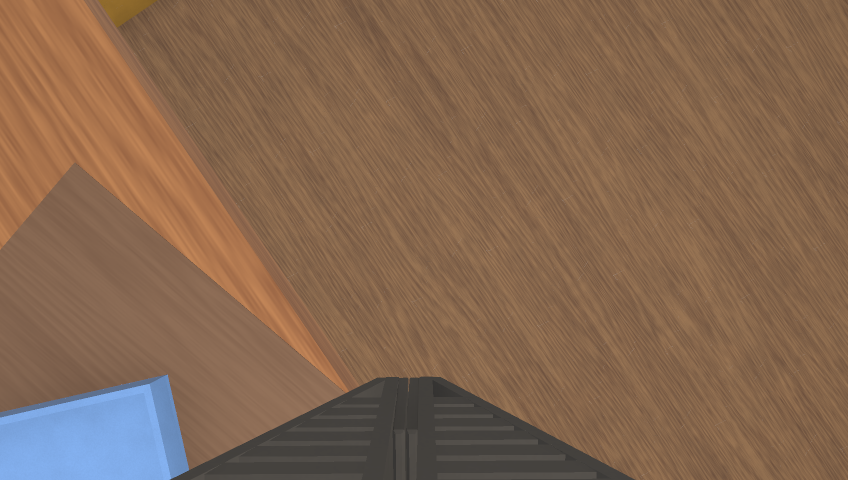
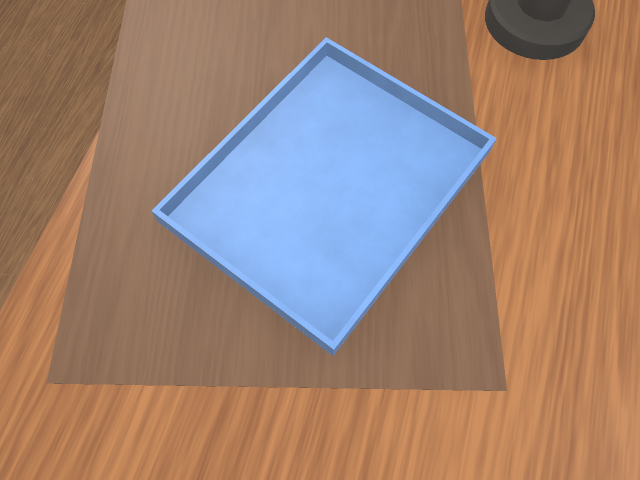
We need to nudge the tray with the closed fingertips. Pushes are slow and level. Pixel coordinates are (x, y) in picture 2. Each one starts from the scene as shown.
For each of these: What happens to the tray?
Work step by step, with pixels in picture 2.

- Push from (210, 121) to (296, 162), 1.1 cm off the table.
Center of mass: (329, 183)
The line of the push goes through the center of mass.
That leaves almost no lever to turn it.
Answer: It slides along with almost no turn.

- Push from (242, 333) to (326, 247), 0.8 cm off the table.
Center of mass: (329, 183)
Looking along the push, its line passes 3.5 cm right of the center of mass.
Pushing on the right turns it counterclockwise.
Answer: It slides, and turns counterclockwise by about 10° (seen from above).

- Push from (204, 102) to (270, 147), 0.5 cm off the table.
Center of mass: (329, 183)
Looking along the push, its line passes 0.3 cm right of the center of mass.
That leaves almost no lever to turn it.
Answer: It slides along with almost no turn.

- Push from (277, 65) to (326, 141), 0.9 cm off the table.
Center of mass: (329, 183)
Looking along the push, its line passes 1.5 cm left of the center of mass.
Pushing on the left turns it clockwise.
Answer: It slides, and turns clockwise by about 15° (seen from above).

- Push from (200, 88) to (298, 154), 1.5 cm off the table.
Center of mass: (329, 183)
Looking along the push, its line passes 0.1 cm left of the center of mass.
That leaves almost no lever to turn it.
Answer: It slides along with almost no turn.

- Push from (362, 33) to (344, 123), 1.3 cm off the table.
Center of mass: (329, 183)
Looking along the push, its line passes 0.3 cm left of the center of mass.
That leaves almost no lever to turn it.
Answer: It slides along with almost no turn.

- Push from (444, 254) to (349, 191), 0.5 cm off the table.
Center of mass: (329, 183)
Looking along the push, its line passes 0.3 cm right of the center of mass.
That leaves almost no lever to turn it.
Answer: It slides along with almost no turn.
